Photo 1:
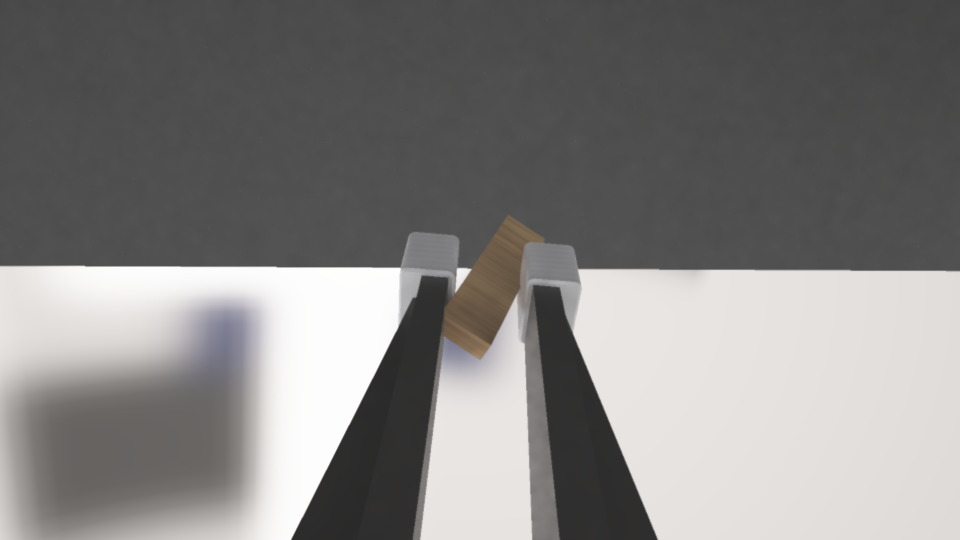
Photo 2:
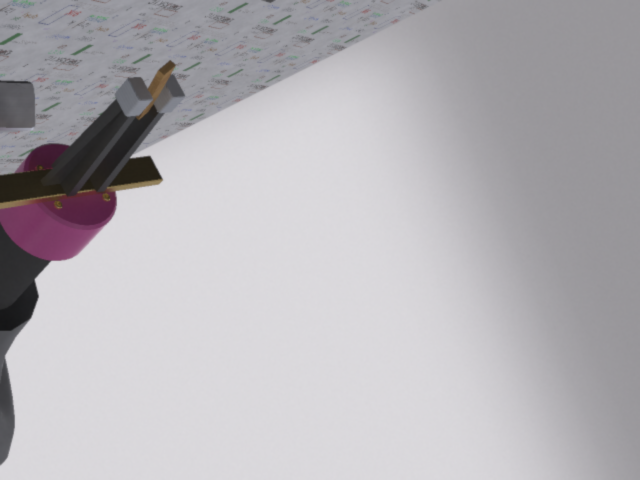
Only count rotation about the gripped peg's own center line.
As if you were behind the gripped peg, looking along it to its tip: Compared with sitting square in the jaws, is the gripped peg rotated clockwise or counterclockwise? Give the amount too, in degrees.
clockwise, 24°

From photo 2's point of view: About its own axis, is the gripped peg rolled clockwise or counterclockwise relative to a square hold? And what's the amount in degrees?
counterclockwise, 24°

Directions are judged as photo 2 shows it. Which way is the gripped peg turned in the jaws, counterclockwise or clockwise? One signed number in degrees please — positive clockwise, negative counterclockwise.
-24
